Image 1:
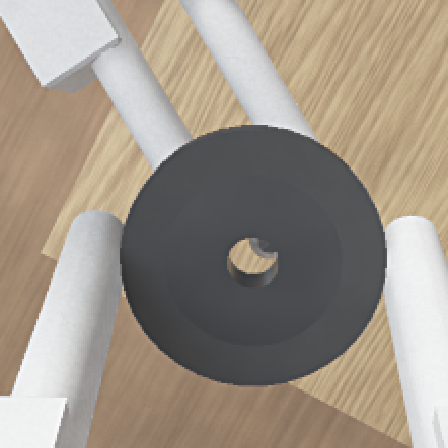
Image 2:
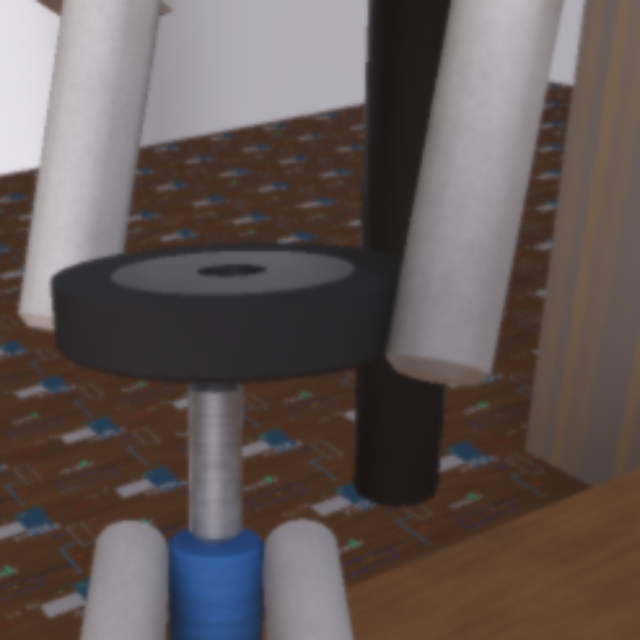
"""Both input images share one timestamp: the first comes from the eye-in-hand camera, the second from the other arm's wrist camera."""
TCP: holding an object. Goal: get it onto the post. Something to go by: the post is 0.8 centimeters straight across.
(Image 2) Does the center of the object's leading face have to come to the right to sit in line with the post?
no
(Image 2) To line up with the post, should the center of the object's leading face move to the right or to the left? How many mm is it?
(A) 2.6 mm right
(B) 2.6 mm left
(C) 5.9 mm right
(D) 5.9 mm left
B
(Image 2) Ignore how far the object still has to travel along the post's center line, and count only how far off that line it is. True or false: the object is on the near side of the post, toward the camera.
True
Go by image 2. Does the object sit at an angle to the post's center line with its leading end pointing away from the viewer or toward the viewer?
away
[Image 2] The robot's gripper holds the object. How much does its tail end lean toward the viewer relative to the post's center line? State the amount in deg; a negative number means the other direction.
2
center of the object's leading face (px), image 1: (253, 250)
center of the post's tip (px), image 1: (268, 243)
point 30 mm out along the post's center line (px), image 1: (271, 295)
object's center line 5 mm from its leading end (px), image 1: (253, 257)
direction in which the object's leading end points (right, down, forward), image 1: [0.02, -0.23, 0.97]
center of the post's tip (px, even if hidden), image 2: (215, 374)
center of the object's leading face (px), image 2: (233, 336)
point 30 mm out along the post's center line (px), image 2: (214, 151)
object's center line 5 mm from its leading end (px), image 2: (232, 300)
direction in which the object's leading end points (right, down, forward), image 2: [0.04, 0.91, 0.41]
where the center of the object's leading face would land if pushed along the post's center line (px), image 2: (233, 376)
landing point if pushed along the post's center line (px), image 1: (253, 242)
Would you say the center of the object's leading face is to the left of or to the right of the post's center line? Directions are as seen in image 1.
left
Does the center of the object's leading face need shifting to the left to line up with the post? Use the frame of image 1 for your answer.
no
